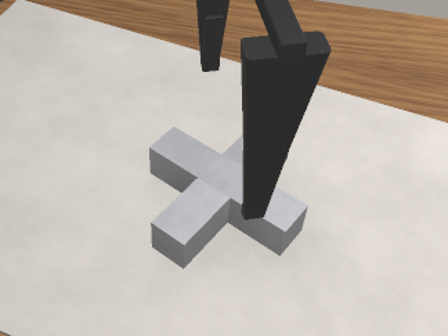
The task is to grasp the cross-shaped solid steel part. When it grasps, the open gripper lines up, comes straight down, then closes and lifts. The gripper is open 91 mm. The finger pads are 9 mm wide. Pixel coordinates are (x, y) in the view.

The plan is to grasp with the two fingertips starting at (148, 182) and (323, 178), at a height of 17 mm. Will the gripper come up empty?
No.
